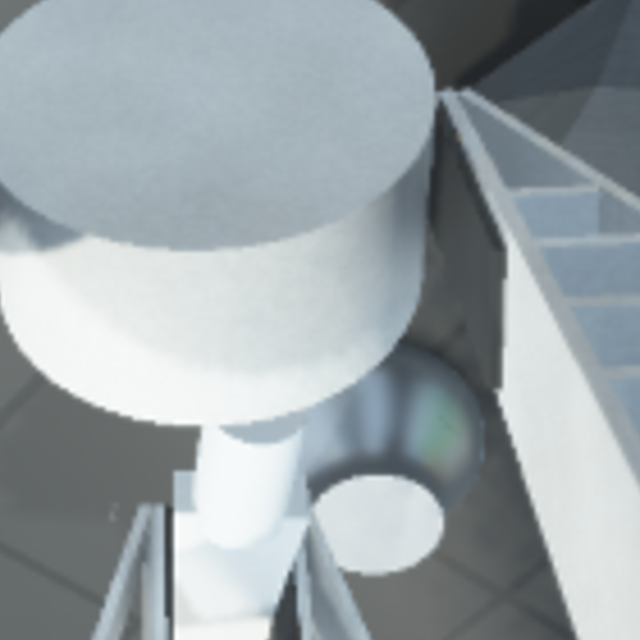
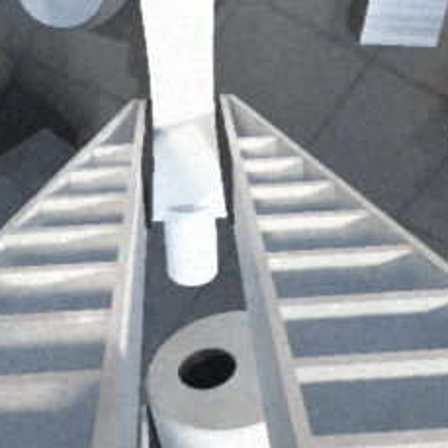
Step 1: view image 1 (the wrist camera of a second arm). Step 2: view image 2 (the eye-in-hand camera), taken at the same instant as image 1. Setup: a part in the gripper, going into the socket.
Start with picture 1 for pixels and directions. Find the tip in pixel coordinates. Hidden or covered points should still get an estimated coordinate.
(257, 407)

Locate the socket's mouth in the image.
(267, 262)

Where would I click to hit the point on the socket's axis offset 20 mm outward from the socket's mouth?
(269, 386)

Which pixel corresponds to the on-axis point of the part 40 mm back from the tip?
(221, 601)

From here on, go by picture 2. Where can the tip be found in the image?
(192, 271)

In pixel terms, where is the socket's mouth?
(207, 368)

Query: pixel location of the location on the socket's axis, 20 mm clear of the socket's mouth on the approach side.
(193, 305)

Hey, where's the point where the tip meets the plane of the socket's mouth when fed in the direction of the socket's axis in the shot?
(211, 358)

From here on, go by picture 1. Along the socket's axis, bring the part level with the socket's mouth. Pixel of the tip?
(254, 242)

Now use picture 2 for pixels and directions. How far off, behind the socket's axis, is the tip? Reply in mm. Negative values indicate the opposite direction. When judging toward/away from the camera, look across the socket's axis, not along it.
3.1

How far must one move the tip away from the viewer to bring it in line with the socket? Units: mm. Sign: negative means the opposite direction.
-3.1

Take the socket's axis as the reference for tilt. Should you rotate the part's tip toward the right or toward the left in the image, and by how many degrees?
Toward the right, 7.7°

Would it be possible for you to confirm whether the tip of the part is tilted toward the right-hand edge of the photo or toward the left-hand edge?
It is tilted toward the left-hand edge.

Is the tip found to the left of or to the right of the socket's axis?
right

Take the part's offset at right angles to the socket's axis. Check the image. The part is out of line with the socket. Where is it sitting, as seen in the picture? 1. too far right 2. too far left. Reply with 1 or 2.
1

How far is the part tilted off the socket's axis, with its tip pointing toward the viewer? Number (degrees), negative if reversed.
-1.1
